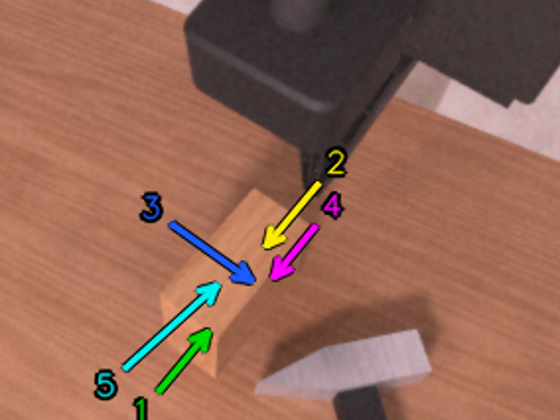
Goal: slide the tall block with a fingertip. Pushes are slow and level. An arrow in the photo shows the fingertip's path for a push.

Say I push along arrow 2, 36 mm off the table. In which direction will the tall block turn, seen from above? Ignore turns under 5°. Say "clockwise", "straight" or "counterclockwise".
straight
